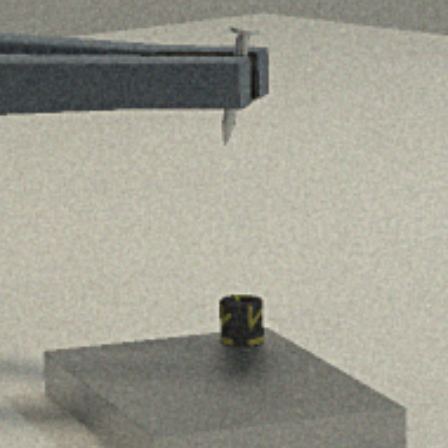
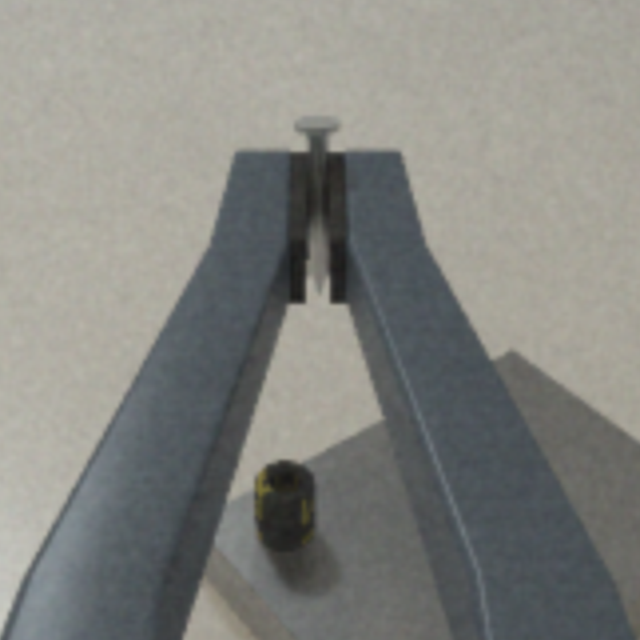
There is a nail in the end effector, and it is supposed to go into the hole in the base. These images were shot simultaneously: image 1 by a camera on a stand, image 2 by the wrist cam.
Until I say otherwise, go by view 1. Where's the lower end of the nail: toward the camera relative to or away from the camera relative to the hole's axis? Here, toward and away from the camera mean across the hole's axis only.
Toward
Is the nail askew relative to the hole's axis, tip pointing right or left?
Left
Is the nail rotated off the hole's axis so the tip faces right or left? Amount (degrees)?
Left, 11 deg
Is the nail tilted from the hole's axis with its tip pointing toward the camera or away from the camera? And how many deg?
Away, 2 deg
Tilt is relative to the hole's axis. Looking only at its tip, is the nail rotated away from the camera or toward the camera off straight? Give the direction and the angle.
Away from the camera, 2°
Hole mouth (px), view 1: (240, 299)
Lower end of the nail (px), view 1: (224, 145)
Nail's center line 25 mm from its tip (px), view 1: (243, 34)
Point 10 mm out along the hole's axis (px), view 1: (239, 255)
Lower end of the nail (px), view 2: (319, 295)
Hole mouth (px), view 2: (284, 480)
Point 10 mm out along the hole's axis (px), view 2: (284, 429)
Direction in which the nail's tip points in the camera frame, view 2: [0.01, 0.98, 0.19]
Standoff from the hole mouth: 35.8 mm
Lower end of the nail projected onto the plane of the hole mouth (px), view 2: (319, 485)
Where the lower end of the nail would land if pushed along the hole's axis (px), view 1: (229, 304)
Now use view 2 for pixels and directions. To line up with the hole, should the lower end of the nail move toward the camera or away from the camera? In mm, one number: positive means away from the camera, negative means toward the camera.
1.2
